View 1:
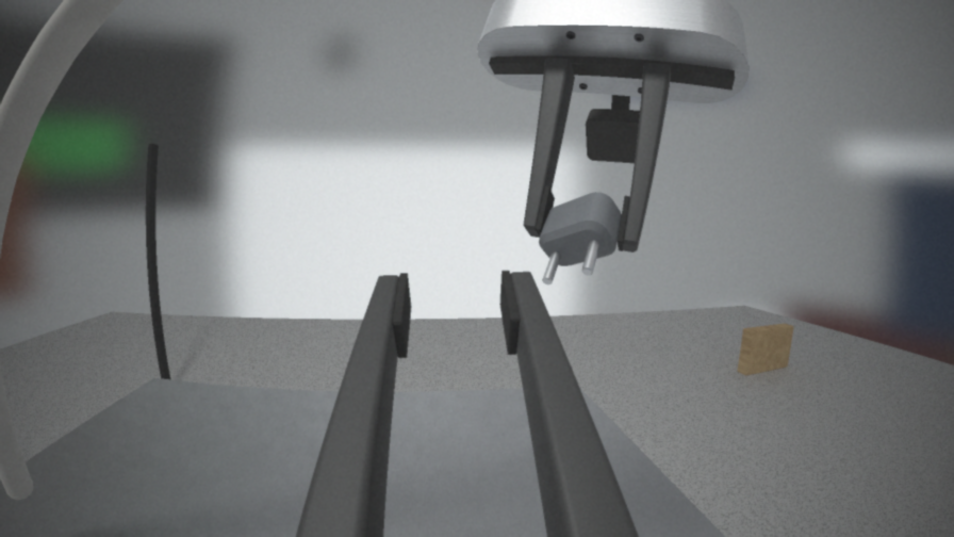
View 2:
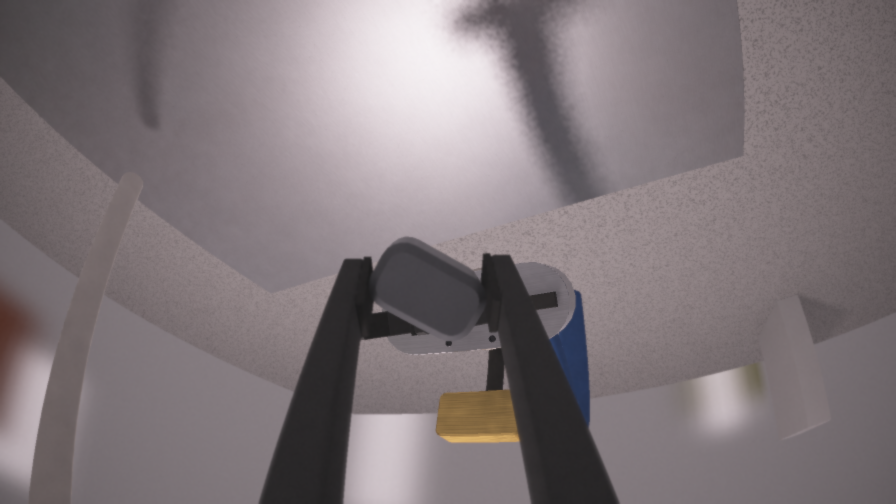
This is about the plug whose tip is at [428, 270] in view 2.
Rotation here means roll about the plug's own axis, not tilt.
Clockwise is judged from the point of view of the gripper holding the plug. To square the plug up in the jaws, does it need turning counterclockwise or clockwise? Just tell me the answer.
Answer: counterclockwise

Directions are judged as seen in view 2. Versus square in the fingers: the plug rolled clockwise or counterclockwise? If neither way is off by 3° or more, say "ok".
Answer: clockwise

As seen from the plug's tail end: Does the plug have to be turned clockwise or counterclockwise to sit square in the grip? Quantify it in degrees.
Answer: counterclockwise, 31°
